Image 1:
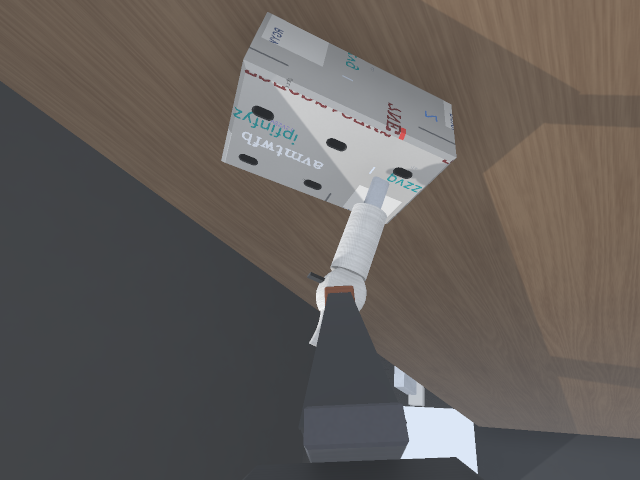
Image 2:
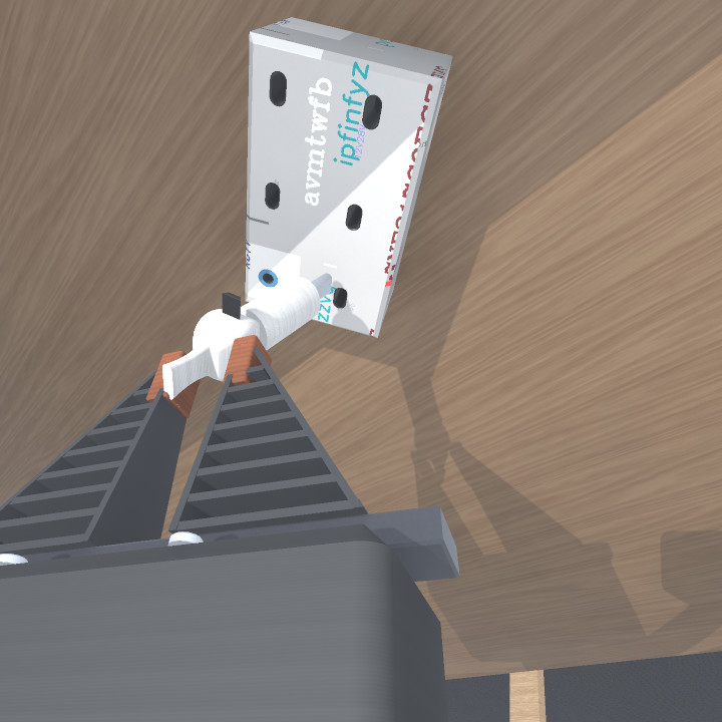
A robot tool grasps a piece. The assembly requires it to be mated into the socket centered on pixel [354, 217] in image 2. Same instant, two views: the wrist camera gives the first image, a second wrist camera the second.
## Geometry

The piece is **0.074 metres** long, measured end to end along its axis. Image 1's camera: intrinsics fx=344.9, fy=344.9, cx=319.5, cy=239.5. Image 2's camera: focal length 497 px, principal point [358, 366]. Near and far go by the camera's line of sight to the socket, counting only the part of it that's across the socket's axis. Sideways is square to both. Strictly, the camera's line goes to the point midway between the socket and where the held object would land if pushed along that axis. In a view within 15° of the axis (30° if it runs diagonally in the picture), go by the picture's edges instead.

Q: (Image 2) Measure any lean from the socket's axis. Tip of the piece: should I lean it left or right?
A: Left.
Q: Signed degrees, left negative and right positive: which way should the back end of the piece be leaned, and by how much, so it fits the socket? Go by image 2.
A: +17°
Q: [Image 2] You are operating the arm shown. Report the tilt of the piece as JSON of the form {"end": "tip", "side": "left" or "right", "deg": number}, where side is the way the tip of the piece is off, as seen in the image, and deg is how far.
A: {"end": "tip", "side": "right", "deg": 17}
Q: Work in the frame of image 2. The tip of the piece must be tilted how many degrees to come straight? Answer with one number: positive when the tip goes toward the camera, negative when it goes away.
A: +2°
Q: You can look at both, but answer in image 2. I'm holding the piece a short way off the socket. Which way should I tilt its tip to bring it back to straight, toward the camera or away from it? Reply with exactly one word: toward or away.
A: toward
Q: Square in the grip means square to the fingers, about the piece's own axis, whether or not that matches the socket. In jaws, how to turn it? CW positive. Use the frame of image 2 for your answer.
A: -27°
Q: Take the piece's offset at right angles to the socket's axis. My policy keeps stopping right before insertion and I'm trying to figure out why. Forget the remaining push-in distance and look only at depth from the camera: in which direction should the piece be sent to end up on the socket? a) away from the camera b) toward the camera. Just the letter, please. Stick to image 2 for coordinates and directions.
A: b
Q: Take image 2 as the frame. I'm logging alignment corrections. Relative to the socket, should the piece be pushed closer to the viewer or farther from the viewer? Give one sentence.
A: It should be pushed closer to the viewer.
